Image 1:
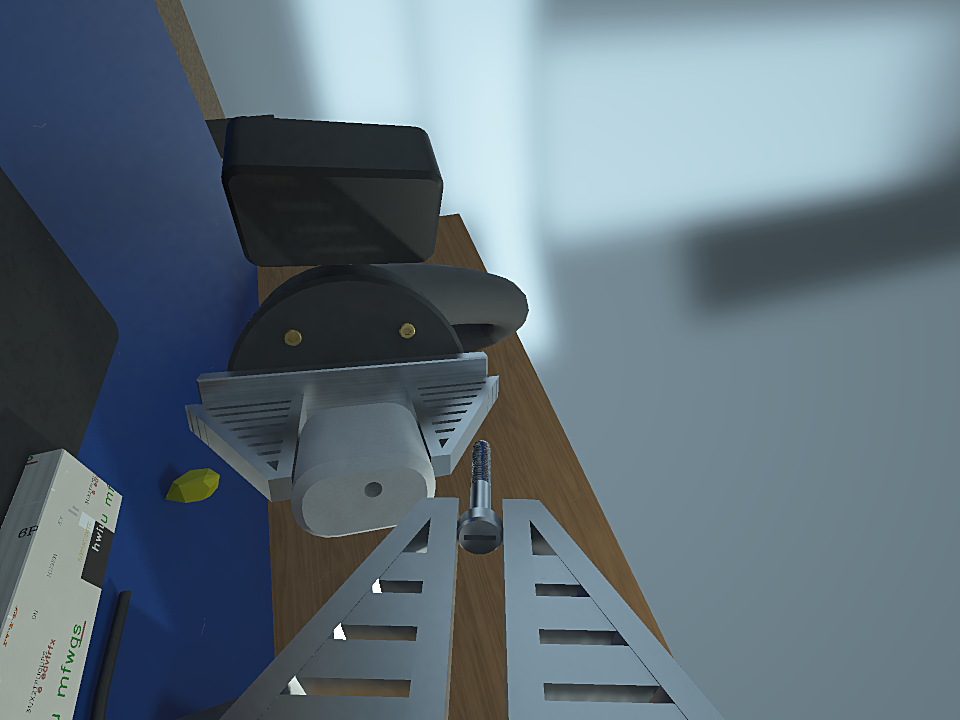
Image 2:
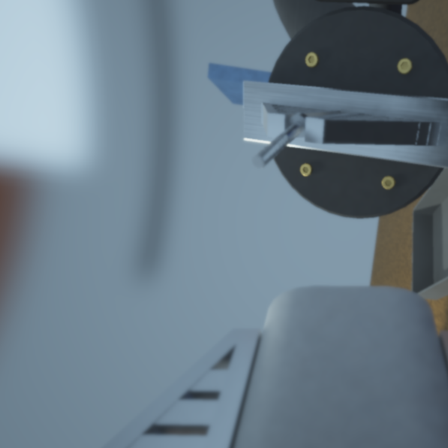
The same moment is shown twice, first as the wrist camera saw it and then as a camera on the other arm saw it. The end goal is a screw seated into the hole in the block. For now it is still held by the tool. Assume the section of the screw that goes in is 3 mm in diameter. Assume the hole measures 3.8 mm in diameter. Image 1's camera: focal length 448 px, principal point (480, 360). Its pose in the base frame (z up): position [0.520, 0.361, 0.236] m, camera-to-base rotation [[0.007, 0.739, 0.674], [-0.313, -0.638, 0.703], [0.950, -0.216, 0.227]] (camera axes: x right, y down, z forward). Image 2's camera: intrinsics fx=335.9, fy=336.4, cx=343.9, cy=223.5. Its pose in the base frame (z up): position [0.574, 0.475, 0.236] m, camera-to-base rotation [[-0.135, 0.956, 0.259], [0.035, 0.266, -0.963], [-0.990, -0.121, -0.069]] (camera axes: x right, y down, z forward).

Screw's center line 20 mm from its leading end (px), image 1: (480, 526)
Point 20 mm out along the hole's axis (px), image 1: (381, 557)

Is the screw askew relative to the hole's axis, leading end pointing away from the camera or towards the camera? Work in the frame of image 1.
Away

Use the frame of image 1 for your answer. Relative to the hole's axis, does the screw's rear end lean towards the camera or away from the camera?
Towards

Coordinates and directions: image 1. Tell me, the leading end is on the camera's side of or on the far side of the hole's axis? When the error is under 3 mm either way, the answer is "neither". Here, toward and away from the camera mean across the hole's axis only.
Camera's side

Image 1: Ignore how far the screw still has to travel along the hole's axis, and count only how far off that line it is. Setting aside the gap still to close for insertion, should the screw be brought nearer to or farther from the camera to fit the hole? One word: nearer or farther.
farther
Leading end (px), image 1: (481, 447)
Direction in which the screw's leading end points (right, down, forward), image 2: [-0.32, 0.58, -0.75]
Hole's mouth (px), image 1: (373, 489)
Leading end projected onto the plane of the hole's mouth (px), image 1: (453, 399)
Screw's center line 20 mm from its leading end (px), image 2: (298, 126)
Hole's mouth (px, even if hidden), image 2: (342, 303)
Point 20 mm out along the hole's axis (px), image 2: (344, 236)

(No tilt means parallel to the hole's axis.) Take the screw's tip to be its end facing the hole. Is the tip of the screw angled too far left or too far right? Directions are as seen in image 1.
Too far right

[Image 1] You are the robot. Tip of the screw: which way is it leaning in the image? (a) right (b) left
a
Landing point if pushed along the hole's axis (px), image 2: (229, 220)
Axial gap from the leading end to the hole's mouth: 2.02 cm
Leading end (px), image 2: (258, 162)

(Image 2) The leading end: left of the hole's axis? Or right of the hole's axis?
Left
